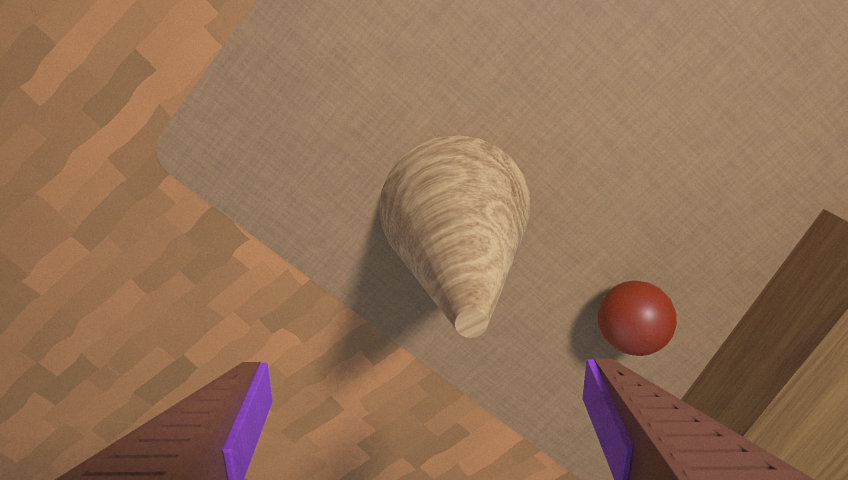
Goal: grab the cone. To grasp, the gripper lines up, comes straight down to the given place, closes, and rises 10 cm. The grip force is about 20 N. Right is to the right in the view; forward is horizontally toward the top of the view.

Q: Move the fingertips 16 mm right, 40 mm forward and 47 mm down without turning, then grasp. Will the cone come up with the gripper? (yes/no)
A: no

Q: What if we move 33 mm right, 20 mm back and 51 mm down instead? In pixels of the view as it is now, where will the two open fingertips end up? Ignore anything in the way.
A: (413, 339) and (640, 337)
